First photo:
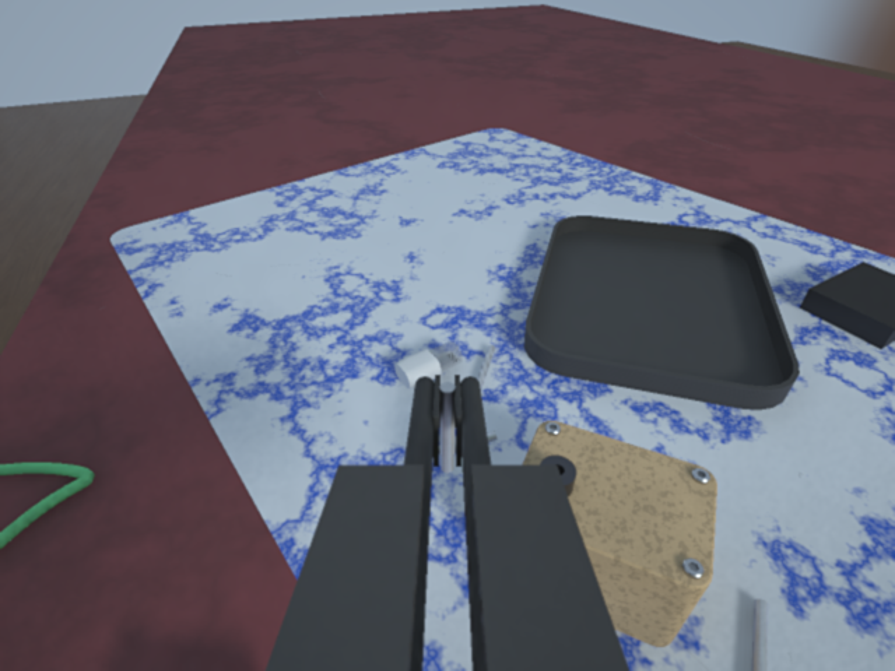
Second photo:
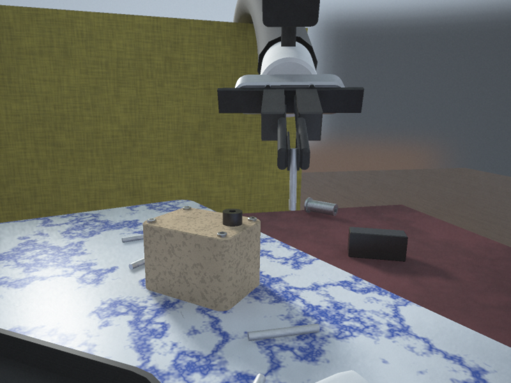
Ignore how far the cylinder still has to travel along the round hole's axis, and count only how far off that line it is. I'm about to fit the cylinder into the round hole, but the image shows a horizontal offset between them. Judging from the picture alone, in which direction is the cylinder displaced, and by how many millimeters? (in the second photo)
Right, 35.0 mm.
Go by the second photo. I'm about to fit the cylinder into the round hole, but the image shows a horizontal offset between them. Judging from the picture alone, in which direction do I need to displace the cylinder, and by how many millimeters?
Left, 35.0 mm.
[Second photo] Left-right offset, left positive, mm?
-35.0 mm
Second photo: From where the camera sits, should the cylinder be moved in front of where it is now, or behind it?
behind
